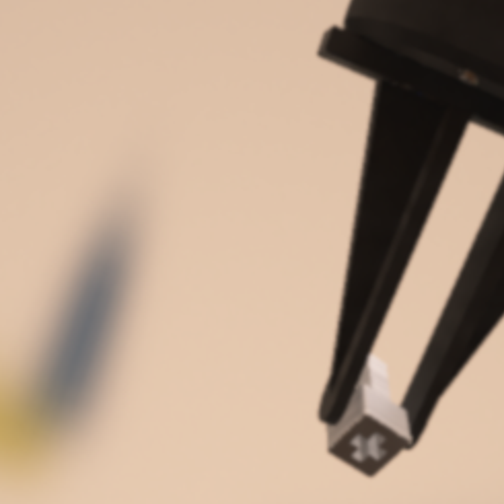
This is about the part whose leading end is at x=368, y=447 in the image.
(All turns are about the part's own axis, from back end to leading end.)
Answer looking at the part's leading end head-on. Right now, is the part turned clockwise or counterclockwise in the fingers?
clockwise
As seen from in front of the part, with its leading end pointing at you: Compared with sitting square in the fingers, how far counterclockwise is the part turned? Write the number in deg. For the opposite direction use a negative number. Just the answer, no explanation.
-15.2
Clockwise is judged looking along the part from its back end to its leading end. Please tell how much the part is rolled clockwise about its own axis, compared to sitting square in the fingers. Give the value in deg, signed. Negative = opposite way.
-15.2
